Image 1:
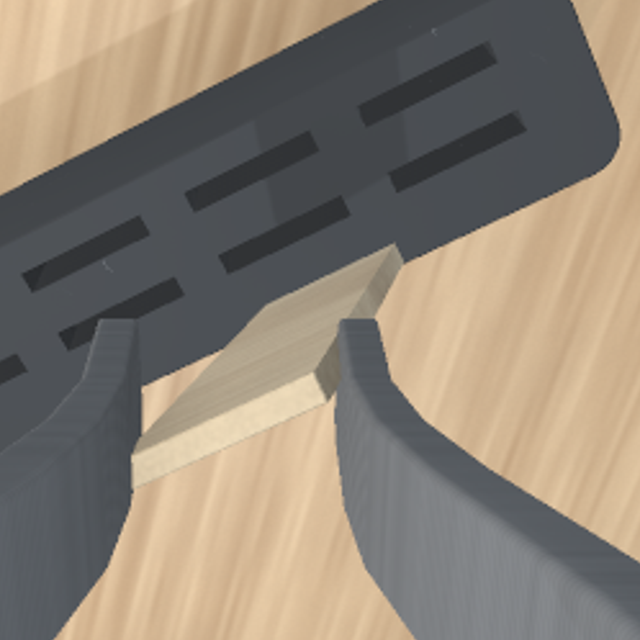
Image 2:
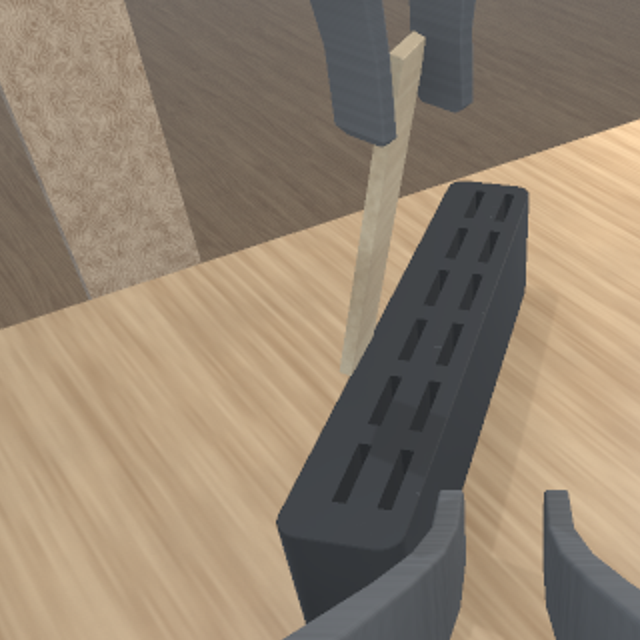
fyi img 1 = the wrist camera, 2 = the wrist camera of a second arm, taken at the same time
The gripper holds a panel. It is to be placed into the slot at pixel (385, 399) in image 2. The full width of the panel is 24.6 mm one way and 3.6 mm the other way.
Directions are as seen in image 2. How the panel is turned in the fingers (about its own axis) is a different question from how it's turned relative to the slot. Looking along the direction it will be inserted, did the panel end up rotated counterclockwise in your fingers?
Yes
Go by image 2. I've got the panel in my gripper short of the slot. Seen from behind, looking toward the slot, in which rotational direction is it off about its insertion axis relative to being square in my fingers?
Counter-clockwise
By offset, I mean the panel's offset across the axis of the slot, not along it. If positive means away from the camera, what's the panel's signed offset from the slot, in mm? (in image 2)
-4.2 mm
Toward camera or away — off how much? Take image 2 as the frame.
4.2 mm toward the camera.
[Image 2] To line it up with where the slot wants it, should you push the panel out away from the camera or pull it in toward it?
Push out
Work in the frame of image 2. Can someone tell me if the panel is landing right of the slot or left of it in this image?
It's landing left of it.
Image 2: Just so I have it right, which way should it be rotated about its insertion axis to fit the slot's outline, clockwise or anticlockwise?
Clockwise
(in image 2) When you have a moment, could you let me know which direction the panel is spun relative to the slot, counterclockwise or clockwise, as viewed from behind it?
Counterclockwise
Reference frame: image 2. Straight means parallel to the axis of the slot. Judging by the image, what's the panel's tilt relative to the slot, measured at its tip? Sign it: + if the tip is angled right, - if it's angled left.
-15°
